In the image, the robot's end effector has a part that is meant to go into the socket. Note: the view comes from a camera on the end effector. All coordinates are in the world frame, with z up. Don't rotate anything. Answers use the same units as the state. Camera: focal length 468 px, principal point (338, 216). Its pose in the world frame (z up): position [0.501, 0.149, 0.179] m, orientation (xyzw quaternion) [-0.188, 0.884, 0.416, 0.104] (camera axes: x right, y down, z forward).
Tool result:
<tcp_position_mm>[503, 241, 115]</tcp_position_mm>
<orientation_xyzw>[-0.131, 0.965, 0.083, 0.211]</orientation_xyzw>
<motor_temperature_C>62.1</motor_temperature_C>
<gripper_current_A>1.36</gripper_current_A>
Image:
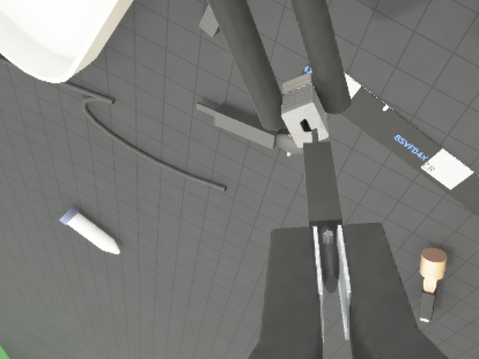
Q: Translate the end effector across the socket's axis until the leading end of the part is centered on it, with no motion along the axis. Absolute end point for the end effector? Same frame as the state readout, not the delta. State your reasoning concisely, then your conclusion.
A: Now at [503, 241, 115]
Move by [3, -1, 1]
x: 503 + 3 = 506
y: 241 - 1 = 240
z: 115 + 1 = 116
Answer: [506, 240, 116]
